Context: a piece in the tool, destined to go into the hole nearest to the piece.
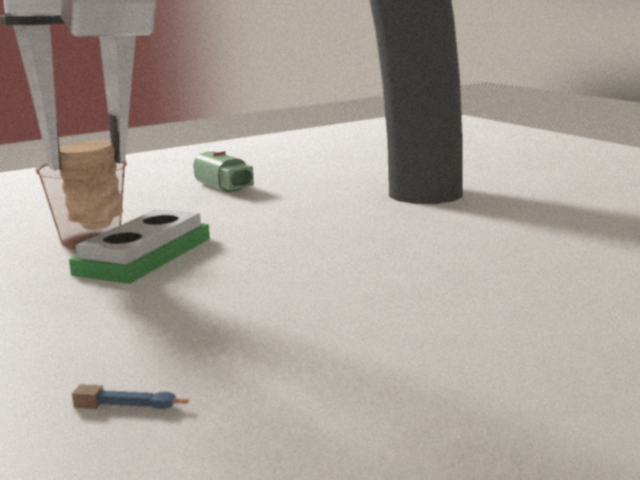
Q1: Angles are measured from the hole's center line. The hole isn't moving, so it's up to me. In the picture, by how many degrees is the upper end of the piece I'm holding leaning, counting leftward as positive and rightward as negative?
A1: 2°
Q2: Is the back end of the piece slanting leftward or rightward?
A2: It slants leftward.
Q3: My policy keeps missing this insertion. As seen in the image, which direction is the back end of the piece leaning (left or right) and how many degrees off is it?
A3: Left, 2 degrees
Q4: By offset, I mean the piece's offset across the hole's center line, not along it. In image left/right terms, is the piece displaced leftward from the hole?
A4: Yes
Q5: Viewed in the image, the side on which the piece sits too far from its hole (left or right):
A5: Left
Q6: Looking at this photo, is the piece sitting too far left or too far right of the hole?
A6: It's sitting too far left.
